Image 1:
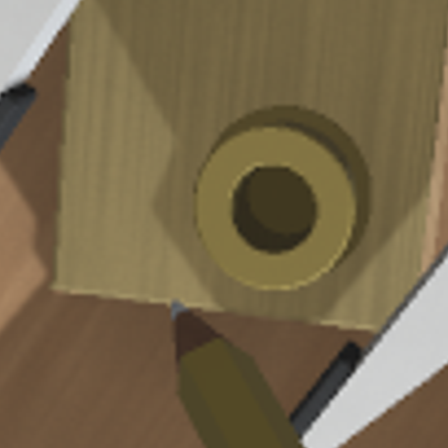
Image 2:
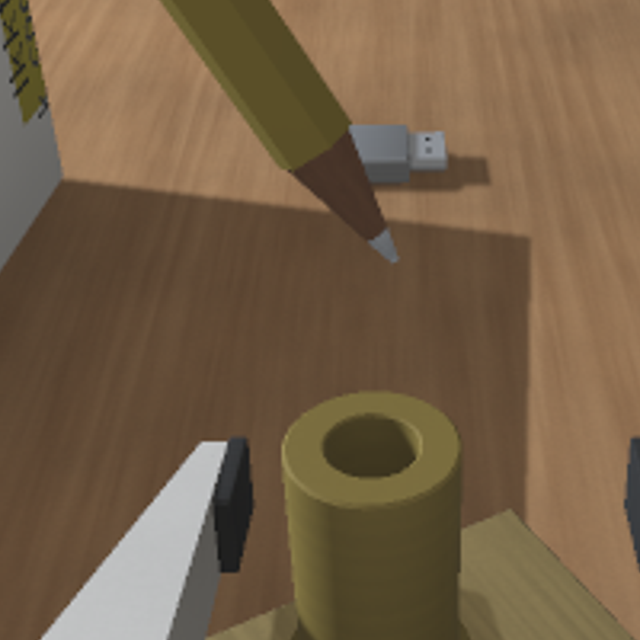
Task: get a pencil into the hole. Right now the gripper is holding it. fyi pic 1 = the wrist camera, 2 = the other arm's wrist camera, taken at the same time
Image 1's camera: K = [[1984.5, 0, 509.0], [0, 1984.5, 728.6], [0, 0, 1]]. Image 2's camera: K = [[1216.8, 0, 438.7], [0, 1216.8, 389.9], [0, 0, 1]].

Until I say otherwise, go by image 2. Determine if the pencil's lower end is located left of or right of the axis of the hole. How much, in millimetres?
3.0 mm right
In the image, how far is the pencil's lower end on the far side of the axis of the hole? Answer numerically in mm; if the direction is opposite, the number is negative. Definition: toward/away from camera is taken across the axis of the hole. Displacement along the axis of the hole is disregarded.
14.1
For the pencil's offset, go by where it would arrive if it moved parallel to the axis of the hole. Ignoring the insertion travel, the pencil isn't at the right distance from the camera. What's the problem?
It's too far from the camera.
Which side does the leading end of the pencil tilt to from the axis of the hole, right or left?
right
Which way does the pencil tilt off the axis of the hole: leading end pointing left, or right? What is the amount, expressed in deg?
32 degrees right
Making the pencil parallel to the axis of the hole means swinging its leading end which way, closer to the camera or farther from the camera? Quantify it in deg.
10 degrees farther
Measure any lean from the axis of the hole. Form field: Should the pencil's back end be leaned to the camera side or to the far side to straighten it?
The back end should be leaned 10° to the camera side.
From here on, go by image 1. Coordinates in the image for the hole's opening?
(273, 208)
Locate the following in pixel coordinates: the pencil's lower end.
(174, 303)
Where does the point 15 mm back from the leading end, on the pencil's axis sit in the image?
(214, 374)
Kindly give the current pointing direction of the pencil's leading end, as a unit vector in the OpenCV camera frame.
[-0.39, -0.65, 0.65]
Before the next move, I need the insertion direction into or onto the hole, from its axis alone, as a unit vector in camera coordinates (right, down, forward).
[-0.06, -0.30, 0.95]
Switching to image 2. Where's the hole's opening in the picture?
(372, 444)
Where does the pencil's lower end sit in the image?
(395, 260)
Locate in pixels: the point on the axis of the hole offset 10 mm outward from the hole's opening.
(369, 368)
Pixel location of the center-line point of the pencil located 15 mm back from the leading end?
(315, 145)
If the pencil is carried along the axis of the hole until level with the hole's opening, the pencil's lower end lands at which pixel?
(397, 364)
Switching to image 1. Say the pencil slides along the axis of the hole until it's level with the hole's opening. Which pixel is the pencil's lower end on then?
(186, 292)
